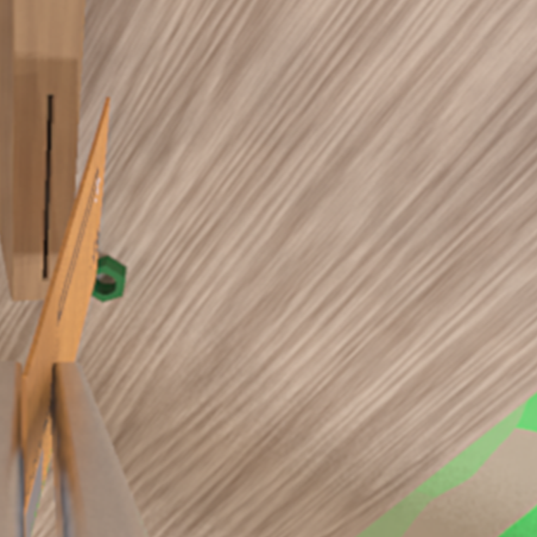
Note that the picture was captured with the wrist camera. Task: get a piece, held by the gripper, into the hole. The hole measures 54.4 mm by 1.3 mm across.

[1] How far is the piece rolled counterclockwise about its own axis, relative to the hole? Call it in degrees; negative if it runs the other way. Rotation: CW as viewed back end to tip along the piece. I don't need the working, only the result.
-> 0
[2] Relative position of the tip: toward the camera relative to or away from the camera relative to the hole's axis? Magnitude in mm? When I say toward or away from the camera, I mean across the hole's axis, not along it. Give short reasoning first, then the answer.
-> Tip at (100, 193), hole at (47, 193)
Gap along the axis ≈ 12.0 mm
Pushed straight in, it lands at (91, 170)
Its miss has a component of 6.5 px toward the camera
Scale that way ≈ 3.35 px/mm
Offset = 6.5 / 3.35 = 1.9 mm
Answer: 1.9 mm toward
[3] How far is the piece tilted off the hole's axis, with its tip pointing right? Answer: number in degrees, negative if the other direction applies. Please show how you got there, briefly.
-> Tip at (100, 193)
50 mm back along its center line: (62, 335)
If it were straight, that would be at (150, 314)
The difference has a component of 90.4 px left
At about 4.97 px/mm, that's 90.4 / 4.97 = 18.2 mm
Its back end leans asin(18.2 / 50) = 21° that way, so its tip points right
Answer: 21
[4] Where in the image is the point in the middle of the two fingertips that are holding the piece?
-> (36, 385)
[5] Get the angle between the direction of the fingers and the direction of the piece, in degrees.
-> 15
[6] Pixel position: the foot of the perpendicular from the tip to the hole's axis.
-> (54, 217)
